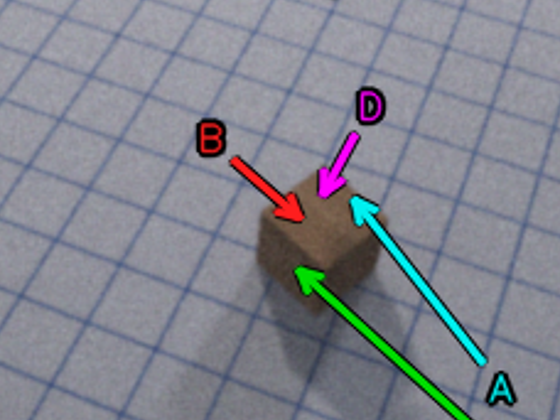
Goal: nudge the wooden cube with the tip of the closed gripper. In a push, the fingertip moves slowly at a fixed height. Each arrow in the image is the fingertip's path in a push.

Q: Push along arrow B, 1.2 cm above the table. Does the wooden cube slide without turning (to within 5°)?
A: Yes.
